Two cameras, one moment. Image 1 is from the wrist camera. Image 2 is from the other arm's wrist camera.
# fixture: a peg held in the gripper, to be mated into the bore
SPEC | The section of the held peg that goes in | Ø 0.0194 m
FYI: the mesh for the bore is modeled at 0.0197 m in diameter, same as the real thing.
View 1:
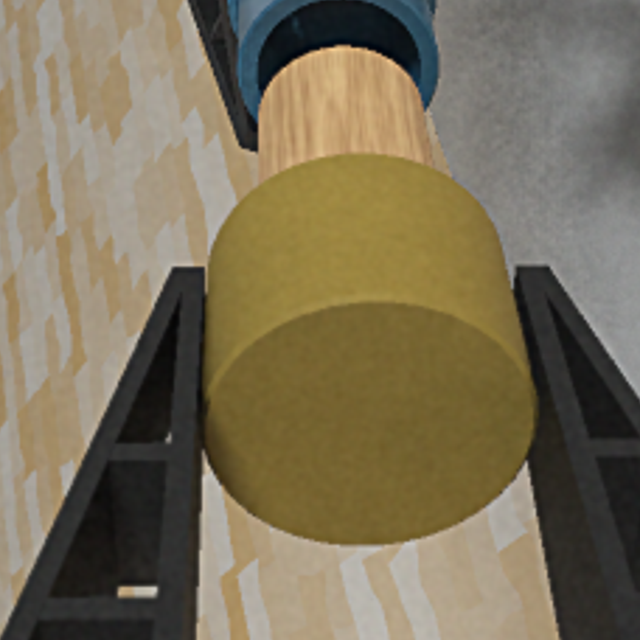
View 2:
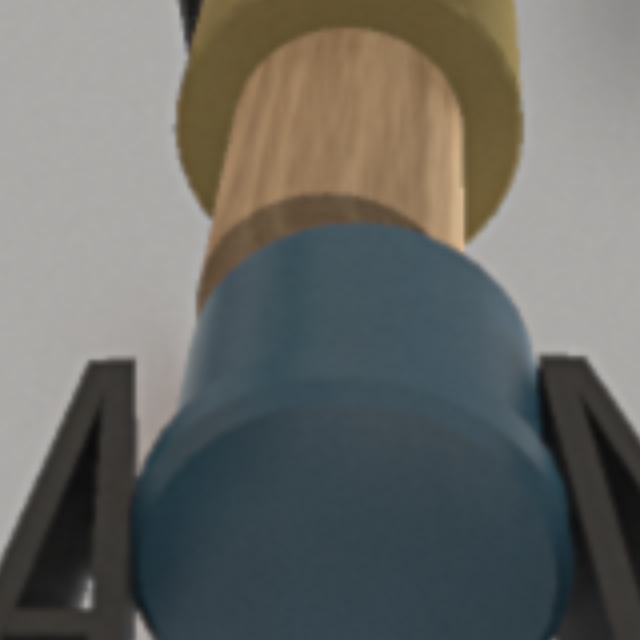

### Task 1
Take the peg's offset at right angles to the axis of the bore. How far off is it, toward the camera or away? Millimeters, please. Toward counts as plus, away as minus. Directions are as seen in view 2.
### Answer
+1 mm
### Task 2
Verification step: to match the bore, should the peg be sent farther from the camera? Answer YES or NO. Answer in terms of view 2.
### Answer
YES
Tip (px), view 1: x=340, y=120
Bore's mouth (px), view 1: x=338, y=72
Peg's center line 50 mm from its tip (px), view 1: x=367, y=404
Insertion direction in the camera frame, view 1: [-0.02, -0.57, 0.82]
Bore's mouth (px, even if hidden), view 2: x=360, y=374
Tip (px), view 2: x=328, y=312
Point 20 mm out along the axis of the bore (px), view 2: x=369, y=242
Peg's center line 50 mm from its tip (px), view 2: x=356, y=47
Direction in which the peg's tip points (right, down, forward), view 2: [-0.10, 0.50, -0.86]
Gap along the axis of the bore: 6 mm
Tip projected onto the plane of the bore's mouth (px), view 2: x=324, y=358
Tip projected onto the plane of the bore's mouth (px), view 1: x=338, y=93
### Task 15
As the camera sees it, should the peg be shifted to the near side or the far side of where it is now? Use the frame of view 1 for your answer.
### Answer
the near side
